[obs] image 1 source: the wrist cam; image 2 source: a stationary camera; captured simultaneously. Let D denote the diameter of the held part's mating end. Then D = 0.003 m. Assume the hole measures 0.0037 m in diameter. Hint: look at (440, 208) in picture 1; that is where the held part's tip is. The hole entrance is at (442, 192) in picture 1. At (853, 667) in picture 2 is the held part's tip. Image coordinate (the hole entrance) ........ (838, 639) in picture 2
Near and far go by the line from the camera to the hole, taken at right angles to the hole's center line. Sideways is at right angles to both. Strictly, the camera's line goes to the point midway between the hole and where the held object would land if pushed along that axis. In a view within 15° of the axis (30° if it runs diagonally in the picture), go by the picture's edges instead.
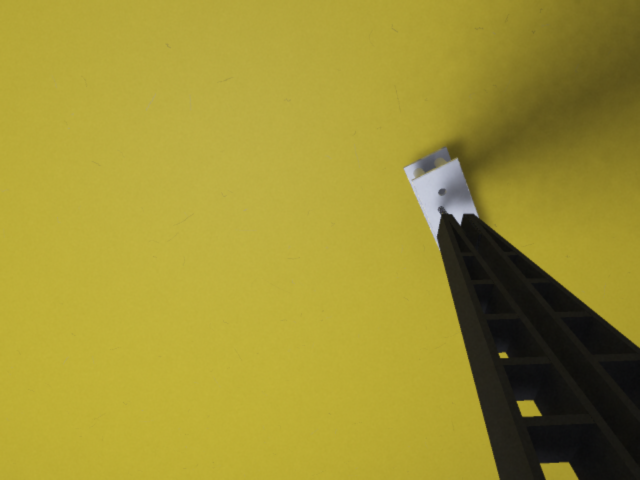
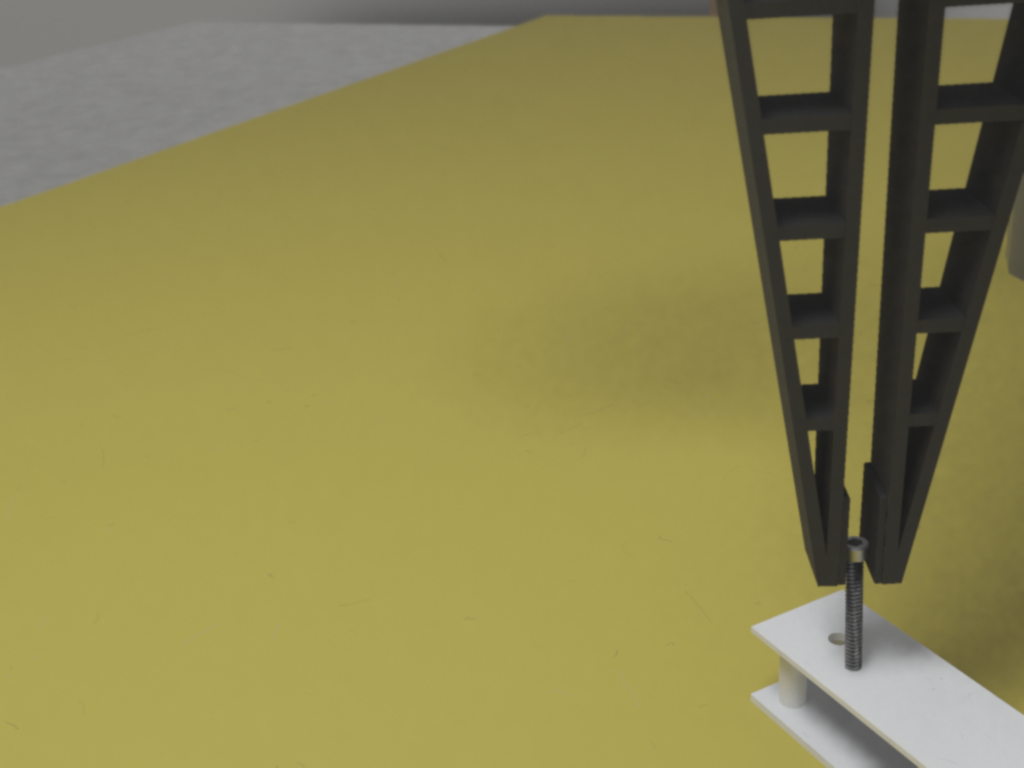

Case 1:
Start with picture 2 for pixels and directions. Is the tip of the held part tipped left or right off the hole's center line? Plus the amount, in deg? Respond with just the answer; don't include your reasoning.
Right, 1°

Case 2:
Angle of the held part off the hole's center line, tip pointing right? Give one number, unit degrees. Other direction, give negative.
1

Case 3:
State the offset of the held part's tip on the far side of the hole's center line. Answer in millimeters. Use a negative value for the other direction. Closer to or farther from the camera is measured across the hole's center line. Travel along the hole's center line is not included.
-8.0

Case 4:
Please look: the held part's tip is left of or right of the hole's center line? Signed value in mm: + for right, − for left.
2.7
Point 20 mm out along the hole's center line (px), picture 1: (457, 212)
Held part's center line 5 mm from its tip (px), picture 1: (443, 213)
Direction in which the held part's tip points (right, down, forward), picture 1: [-0.03, -0.49, 0.87]
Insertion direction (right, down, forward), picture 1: [-0.05, -0.52, 0.85]
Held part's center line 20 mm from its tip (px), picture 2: (854, 566)
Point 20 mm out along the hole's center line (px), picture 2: (842, 542)
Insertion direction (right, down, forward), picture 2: [0.07, 0.91, 0.41]
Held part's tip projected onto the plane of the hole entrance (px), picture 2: (853, 668)
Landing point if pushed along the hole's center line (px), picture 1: (440, 208)
